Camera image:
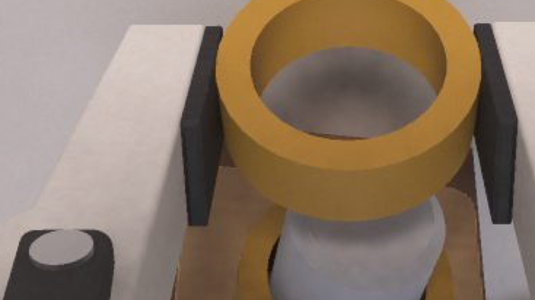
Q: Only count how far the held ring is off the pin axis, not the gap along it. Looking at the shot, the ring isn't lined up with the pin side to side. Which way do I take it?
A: Right
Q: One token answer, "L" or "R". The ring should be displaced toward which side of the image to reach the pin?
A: R
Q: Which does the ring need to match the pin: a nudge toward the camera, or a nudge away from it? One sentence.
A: It needs a nudge toward the camera.
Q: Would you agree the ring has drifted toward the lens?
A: No
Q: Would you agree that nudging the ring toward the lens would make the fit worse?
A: No
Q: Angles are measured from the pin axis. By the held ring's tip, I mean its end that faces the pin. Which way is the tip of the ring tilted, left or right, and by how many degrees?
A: Right, 10 degrees
